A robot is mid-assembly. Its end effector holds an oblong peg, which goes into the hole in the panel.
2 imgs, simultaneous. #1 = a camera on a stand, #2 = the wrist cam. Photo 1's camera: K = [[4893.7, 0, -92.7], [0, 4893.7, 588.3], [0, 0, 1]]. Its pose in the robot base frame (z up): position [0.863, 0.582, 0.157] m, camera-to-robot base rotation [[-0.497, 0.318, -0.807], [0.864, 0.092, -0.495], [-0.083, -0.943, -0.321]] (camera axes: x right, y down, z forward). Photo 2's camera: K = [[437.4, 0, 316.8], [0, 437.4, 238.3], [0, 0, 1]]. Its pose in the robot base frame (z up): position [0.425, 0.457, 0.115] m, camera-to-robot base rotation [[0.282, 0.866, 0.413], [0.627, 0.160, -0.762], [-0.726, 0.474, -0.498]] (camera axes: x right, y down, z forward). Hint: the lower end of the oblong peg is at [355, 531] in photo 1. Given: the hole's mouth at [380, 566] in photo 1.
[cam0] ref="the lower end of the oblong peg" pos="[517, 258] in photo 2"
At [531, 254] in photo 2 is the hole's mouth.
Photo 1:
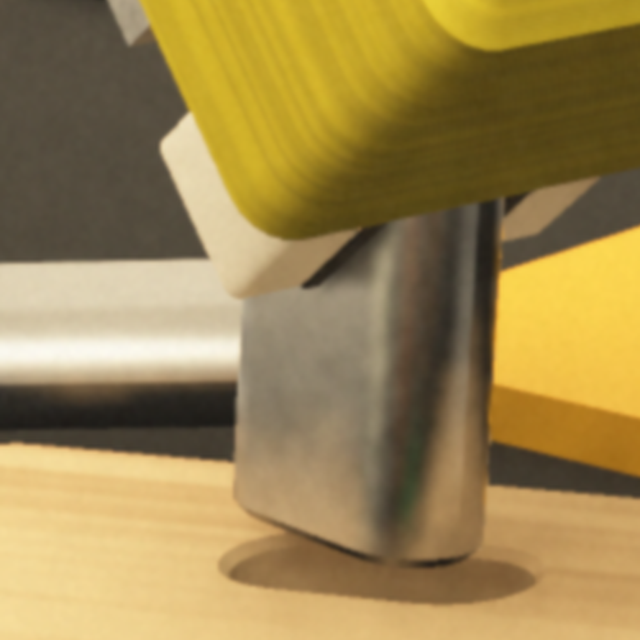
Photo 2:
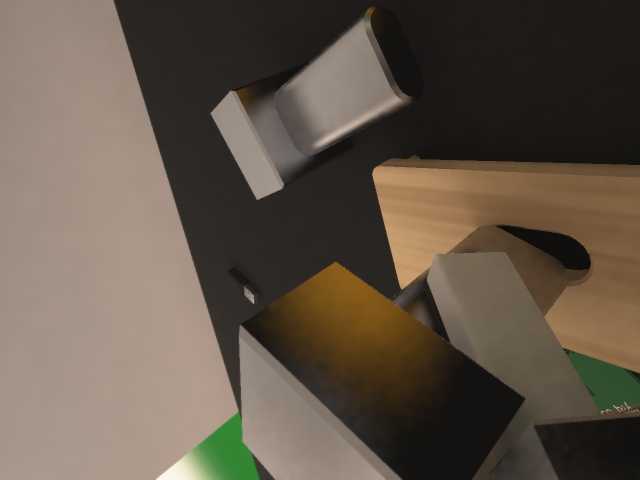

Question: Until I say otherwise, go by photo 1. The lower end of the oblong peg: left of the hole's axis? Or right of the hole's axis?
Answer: Left
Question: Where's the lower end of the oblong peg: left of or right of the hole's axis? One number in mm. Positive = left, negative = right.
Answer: 2
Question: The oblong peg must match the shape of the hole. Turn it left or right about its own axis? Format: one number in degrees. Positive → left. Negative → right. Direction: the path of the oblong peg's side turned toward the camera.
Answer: -25.4
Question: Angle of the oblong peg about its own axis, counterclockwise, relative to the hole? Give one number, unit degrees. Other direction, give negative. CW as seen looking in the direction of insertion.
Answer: -25.4
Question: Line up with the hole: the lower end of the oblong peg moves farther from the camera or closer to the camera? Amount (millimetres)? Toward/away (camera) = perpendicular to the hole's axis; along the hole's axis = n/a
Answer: Closer, 1 mm
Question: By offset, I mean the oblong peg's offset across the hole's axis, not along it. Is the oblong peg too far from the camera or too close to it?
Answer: Too far from the camera, by 1 mm.
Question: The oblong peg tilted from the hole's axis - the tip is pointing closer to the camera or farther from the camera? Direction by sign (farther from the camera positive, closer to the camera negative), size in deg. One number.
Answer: -2.5
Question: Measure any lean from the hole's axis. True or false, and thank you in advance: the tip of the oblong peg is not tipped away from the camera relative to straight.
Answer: True
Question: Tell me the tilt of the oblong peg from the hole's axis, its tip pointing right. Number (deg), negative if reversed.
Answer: -6.1
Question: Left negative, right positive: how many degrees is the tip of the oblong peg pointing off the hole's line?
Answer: -6.1°
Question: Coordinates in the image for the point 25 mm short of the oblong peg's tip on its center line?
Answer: [370, 254]
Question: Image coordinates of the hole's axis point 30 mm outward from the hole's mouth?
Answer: [362, 237]
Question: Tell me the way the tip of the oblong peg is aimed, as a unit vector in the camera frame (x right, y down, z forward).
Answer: [-0.03, 0.96, 0.29]
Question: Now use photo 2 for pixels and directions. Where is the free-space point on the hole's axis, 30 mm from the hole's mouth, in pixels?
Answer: [469, 317]
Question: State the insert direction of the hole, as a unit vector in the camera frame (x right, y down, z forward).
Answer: [0.73, -0.47, 0.50]
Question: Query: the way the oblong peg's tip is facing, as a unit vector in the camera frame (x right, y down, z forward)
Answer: [0.70, -0.41, 0.59]
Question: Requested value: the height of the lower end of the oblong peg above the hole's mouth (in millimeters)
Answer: 3 mm
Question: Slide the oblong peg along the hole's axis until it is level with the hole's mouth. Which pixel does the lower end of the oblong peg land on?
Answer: [523, 252]
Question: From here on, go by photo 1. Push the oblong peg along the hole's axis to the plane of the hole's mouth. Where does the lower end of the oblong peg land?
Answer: [357, 564]
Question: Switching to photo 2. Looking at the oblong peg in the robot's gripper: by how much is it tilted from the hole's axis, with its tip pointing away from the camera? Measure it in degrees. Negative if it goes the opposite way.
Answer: 6.5
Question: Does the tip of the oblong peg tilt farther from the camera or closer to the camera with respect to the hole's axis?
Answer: Farther
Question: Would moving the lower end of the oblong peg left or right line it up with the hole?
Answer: Right
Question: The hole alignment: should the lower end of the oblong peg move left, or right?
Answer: Right
